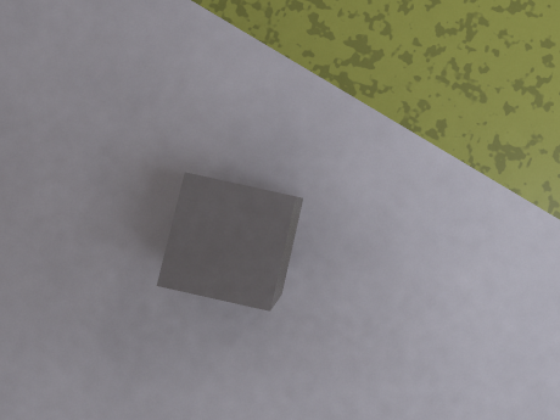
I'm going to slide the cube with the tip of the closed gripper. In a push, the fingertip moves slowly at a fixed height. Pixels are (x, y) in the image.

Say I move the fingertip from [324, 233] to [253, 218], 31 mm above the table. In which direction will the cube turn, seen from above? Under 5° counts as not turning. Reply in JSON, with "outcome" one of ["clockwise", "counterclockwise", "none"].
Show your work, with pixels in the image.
In the image, it goes mostly left.
The center of mass is at [236, 237].
The push's line passes above the center of mass.
Pushing left, above the center of mass, turns it counterclockwise.
Answer: {"outcome": "counterclockwise"}
